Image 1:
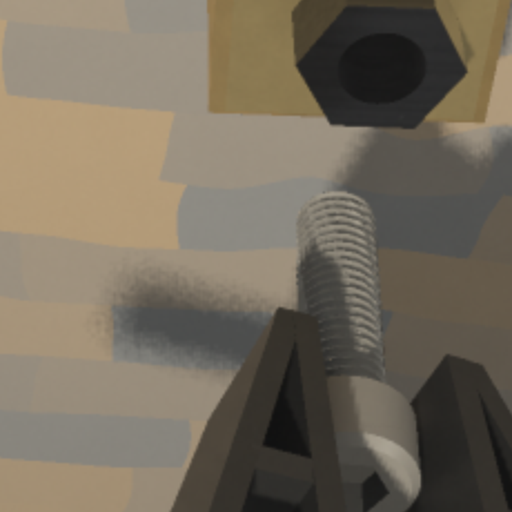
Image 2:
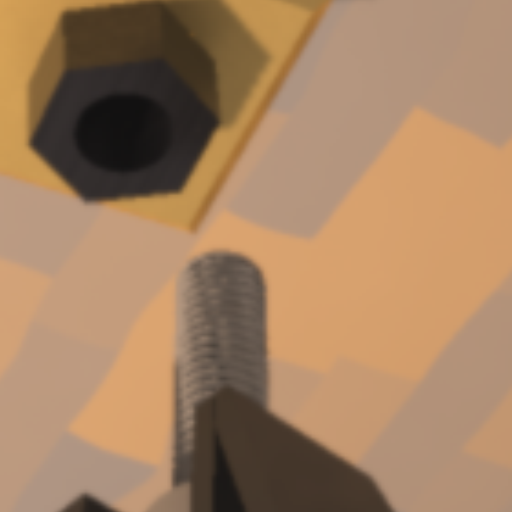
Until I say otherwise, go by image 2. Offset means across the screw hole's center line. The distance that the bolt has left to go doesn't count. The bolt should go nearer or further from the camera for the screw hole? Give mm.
Nearer, 8.6 mm.

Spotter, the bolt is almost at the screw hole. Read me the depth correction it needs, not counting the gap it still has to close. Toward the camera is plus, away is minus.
+8.6 mm

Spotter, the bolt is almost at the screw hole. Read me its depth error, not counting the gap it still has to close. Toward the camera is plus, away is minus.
-8.6 mm

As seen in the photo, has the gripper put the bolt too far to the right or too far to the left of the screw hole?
It has put it too far to the right.

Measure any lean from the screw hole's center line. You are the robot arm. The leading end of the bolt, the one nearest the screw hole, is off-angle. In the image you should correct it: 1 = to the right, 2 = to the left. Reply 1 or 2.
2

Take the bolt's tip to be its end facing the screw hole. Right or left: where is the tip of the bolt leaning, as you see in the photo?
right

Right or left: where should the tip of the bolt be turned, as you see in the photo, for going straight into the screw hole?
left
